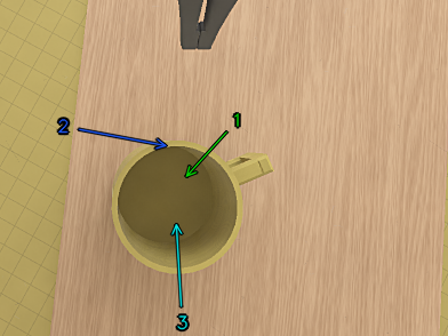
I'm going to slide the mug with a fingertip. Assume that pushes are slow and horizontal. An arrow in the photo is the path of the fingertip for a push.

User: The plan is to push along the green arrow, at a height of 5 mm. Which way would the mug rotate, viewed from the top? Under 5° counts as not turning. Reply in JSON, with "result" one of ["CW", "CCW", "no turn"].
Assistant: {"result": "no turn"}
